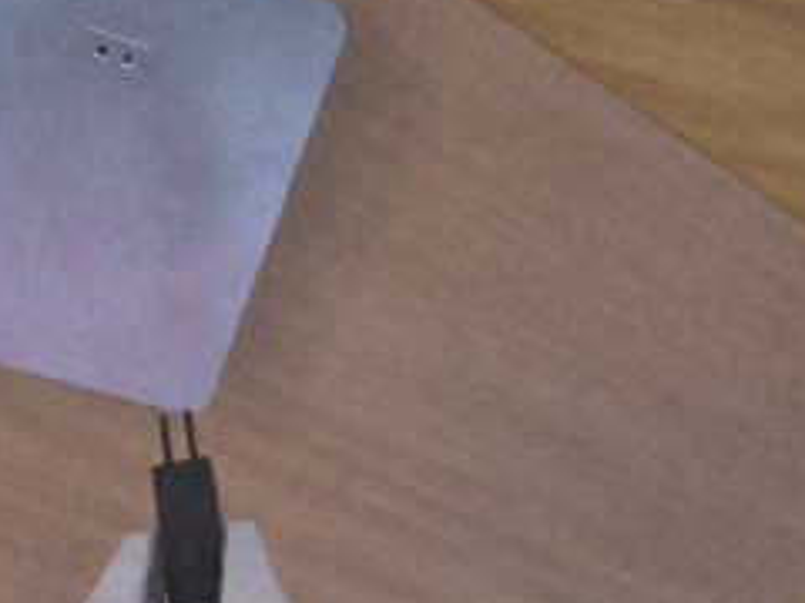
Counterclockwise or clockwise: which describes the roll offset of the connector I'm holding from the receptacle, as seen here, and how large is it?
Counterclockwise, 28°.

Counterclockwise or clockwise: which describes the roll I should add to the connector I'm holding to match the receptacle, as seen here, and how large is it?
Clockwise, 28°.

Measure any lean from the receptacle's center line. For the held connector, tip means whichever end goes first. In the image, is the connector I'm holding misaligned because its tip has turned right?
No

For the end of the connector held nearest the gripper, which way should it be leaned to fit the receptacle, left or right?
left

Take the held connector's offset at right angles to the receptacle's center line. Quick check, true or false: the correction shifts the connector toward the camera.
True

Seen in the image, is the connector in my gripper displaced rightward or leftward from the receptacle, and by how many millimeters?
Rightward, 16 mm

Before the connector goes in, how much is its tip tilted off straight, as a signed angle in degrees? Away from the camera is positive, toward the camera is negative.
-15°
